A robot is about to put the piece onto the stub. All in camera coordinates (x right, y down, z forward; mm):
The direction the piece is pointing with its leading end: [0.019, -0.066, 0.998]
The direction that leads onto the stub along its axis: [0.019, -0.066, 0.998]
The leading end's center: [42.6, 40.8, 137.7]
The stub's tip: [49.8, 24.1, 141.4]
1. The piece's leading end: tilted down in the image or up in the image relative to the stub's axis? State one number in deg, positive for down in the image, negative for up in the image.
0

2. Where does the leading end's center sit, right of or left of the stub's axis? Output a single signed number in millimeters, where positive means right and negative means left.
-7.2

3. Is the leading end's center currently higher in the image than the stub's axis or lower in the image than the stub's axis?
Lower

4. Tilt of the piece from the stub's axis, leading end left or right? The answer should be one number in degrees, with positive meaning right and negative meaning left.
0
